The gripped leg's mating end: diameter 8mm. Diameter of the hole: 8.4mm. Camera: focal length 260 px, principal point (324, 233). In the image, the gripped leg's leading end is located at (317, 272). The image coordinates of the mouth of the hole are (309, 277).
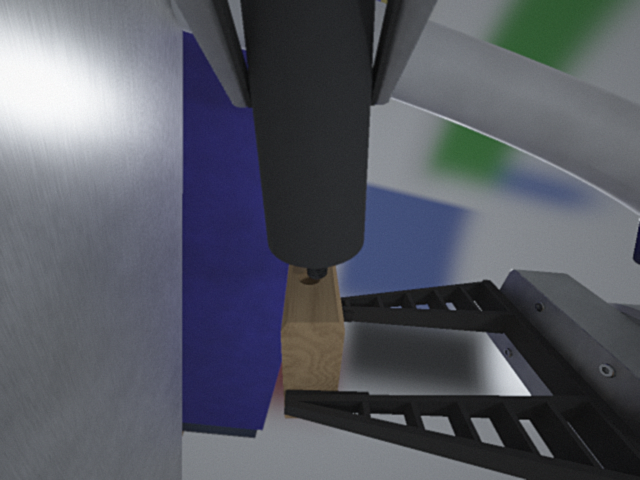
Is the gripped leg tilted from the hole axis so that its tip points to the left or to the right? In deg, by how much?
3° right
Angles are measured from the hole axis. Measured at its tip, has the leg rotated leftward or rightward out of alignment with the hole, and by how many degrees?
Rightward, 3°
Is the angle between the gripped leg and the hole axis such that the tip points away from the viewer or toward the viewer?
away
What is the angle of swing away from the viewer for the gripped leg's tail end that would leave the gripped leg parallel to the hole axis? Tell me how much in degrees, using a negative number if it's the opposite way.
5
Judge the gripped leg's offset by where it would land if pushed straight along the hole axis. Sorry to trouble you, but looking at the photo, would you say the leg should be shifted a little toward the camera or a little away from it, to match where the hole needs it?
away
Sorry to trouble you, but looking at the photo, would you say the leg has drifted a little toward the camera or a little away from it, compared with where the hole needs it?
toward
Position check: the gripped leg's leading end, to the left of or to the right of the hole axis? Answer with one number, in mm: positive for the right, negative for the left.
3
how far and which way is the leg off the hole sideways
3 mm right
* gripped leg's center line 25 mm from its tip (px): (315, 213)
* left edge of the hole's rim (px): (298, 276)
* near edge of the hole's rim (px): (309, 284)
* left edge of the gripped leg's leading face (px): (306, 272)
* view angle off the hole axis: 51°
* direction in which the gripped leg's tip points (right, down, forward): [0.01, 0.83, 0.56]
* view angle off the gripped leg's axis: 47°
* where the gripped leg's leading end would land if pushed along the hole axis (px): (316, 281)
